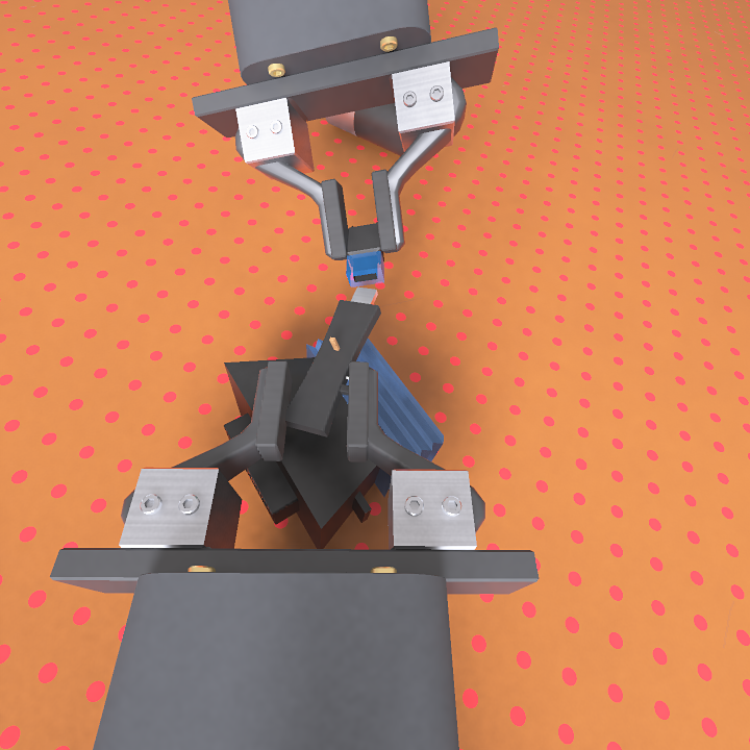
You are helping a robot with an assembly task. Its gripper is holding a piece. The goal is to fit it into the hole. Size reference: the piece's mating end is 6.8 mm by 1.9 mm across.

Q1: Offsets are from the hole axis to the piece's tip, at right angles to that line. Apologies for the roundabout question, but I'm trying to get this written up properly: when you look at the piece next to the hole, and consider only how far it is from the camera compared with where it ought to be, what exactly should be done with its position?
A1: Move it farther from the camera
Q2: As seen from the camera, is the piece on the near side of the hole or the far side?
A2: near
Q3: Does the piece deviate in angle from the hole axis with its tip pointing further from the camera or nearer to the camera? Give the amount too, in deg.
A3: Nearer, 5.3°
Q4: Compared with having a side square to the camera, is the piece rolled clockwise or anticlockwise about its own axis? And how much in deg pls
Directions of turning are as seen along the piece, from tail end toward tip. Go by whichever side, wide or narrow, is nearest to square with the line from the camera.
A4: Anticlockwise, 29.3°
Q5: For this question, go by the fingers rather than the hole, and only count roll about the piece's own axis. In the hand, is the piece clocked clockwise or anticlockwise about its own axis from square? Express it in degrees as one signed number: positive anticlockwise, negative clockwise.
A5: 14.1
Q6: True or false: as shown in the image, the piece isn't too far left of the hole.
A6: True
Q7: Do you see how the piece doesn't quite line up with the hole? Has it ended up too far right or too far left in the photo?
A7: It's ended up too far right.
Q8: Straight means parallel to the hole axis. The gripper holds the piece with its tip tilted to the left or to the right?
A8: The tip is tilted to the right.
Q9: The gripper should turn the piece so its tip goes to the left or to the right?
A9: So the tip goes to the left.
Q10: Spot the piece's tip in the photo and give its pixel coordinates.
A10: [367, 290]
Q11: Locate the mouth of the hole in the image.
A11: [365, 277]
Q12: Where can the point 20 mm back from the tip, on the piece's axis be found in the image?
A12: [344, 340]
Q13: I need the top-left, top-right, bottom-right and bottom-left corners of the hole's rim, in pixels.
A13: [352, 276], [376, 273], [377, 279], [355, 282]
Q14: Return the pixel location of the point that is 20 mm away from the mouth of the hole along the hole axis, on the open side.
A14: [364, 324]
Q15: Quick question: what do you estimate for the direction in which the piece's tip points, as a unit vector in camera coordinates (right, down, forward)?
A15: [0.34, -0.83, 0.44]
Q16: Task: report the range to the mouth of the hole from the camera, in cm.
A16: 15.1 cm
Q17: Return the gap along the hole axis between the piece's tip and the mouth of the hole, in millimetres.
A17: 8 mm
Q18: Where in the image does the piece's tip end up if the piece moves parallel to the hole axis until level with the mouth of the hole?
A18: [368, 272]
